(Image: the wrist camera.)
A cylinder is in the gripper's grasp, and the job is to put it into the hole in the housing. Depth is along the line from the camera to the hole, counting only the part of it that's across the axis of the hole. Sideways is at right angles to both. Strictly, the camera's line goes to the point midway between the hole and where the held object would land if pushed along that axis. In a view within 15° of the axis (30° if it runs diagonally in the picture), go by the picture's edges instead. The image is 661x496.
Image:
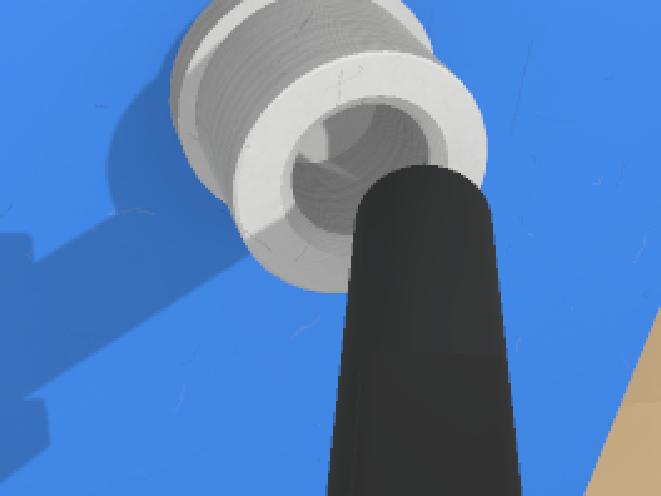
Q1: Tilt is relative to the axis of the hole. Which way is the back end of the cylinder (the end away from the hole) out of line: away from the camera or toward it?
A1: Toward it
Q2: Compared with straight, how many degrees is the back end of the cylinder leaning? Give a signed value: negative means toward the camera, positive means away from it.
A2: -11°
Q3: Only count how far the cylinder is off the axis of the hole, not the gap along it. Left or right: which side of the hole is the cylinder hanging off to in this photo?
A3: right
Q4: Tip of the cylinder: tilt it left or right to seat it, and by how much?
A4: Left by 18°
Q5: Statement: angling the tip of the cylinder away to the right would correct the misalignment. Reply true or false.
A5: false
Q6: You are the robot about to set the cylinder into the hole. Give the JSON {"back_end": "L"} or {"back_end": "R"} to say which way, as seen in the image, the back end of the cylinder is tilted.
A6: {"back_end": "L"}
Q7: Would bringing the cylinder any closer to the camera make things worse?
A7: No
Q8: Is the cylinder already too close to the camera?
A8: No
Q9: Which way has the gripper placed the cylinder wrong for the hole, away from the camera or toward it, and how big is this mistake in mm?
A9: Away from the camera, 6 mm.
